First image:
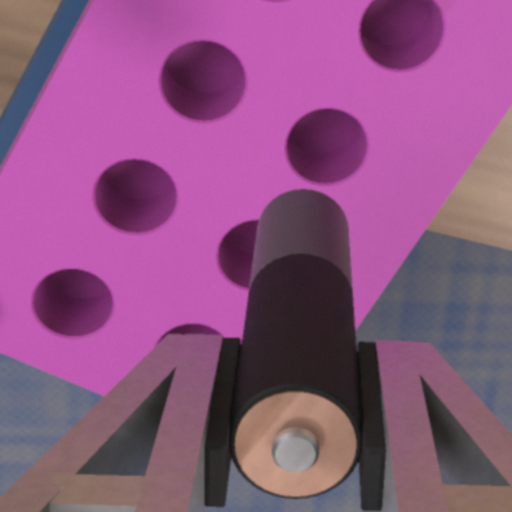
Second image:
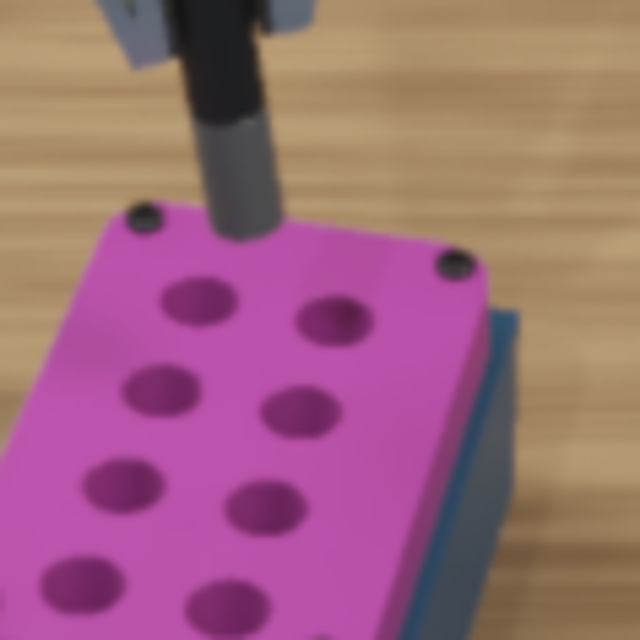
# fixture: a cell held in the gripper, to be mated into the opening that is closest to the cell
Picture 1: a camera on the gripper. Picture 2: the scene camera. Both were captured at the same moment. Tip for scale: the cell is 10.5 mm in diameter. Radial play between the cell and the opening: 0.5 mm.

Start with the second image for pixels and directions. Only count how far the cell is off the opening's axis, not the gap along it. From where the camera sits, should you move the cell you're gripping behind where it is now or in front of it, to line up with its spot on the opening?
In front

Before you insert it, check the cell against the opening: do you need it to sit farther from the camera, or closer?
Closer

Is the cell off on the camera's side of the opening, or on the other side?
the other side

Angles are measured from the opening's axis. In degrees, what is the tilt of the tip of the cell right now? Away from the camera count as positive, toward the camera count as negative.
-3°

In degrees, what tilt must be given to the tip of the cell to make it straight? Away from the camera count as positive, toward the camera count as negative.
+3°

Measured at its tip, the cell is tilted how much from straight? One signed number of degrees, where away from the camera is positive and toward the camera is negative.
-3°

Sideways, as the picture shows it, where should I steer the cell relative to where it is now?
Further right

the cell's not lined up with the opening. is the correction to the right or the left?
to the right

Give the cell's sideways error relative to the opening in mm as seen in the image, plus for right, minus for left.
-6.5 mm

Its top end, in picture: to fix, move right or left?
right
